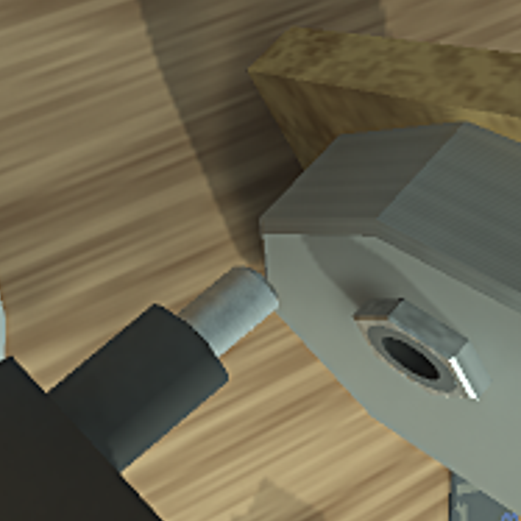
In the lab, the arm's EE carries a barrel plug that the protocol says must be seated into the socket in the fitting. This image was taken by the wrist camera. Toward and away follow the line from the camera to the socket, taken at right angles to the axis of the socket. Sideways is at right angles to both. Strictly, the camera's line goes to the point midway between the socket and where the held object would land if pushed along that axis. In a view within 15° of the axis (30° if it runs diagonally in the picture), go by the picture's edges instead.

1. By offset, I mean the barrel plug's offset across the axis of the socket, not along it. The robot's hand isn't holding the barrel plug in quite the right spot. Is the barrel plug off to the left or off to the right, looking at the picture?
It's off to the left.

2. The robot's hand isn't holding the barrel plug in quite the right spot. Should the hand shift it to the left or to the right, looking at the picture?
It should shift it to the right.

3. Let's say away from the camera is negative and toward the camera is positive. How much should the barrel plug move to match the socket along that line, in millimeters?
-15 mm

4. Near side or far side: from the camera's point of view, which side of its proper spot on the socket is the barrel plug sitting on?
Near side

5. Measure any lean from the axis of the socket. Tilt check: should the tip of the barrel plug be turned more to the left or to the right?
left

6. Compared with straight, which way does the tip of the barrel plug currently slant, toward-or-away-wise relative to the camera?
Toward the camera
